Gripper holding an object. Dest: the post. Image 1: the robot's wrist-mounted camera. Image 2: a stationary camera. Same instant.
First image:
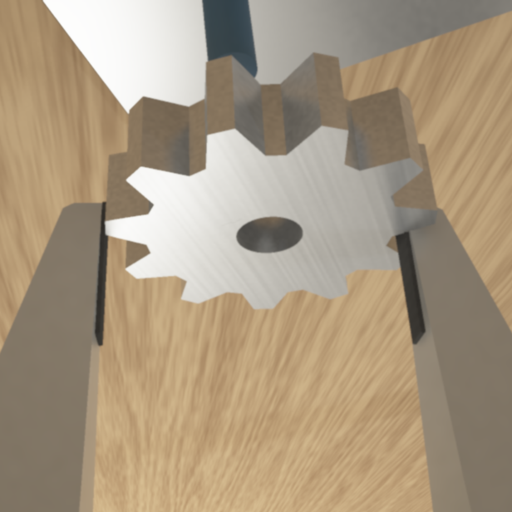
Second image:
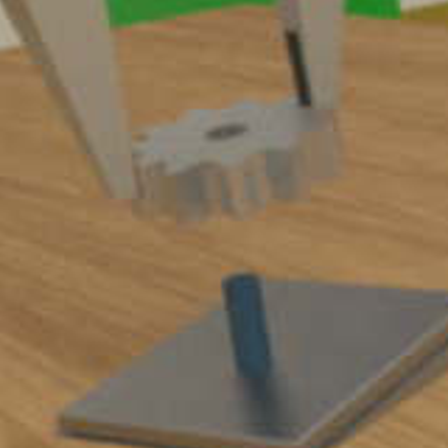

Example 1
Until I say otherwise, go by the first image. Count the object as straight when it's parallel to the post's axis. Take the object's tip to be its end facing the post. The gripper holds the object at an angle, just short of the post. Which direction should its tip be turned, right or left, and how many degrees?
Left, 3 degrees

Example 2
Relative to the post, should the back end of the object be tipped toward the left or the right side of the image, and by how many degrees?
Toward the right side, 3 degrees

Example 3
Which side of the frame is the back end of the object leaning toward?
Left

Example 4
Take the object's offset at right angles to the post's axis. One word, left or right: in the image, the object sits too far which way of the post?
right

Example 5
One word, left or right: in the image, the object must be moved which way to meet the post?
left

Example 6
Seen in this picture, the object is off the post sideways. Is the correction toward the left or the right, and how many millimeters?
Toward the left, 4 mm
